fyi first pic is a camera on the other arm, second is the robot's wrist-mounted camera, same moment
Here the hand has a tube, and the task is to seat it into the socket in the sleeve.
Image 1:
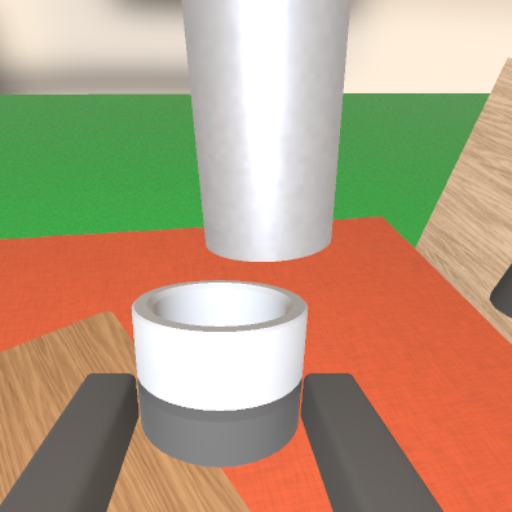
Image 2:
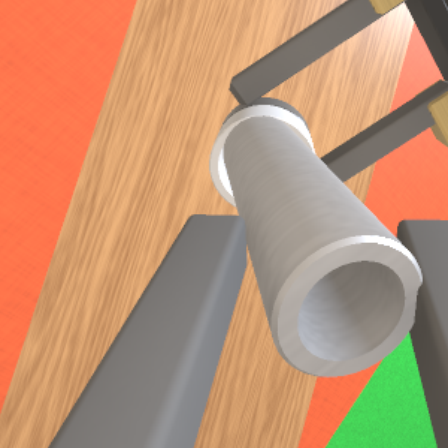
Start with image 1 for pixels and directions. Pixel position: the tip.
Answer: (266, 238)

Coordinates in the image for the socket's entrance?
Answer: (219, 300)

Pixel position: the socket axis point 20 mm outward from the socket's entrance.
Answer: (219, 176)

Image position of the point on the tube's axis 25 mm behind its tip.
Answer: (264, 28)

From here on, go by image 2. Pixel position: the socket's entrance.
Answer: (263, 167)

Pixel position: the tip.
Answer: (261, 152)

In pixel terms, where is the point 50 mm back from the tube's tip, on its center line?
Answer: (323, 261)

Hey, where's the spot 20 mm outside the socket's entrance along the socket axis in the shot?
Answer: (261, 199)

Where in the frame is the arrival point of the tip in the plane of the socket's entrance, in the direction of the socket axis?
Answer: (262, 138)

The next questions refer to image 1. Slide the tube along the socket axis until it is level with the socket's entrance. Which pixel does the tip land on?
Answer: (264, 308)

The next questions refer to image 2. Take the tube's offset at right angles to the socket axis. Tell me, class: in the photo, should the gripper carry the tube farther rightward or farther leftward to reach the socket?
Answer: It should carry it farther rightward.

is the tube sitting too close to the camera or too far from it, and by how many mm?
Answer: too close to the camera, 8.4 mm

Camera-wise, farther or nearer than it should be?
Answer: Nearer

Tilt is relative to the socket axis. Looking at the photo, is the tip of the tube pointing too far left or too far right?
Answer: It's pointing too far left.

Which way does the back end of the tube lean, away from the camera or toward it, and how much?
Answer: Toward the camera, 4 degrees.

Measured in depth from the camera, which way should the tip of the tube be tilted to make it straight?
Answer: Toward the camera

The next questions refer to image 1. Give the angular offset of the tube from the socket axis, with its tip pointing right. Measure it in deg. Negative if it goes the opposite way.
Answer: +4

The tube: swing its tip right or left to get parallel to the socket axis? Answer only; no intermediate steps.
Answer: Left
